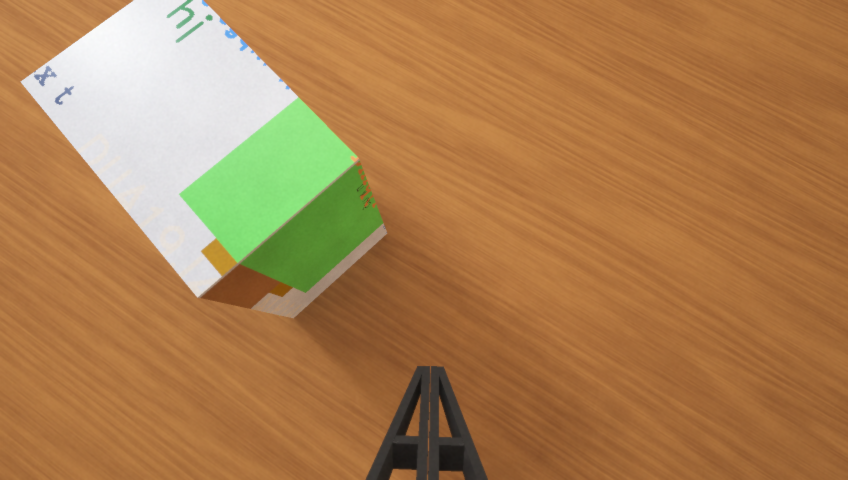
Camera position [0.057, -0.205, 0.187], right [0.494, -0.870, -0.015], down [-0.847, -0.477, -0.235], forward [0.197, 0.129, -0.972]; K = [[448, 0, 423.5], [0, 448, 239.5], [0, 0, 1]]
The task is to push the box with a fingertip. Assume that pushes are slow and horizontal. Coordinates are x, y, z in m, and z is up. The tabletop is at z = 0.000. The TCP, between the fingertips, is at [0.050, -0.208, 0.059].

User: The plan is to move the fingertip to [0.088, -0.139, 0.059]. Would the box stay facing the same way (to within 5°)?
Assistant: No

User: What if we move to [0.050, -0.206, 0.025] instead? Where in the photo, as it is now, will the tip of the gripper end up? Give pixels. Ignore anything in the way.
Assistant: [424, 365]

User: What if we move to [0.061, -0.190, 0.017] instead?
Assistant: [401, 315]

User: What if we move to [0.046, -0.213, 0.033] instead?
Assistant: [437, 388]

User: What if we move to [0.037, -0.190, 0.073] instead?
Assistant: [337, 389]

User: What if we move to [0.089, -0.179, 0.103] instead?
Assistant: [400, 140]

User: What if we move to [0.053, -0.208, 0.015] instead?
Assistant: [434, 361]

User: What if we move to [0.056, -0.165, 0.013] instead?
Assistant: [341, 297]
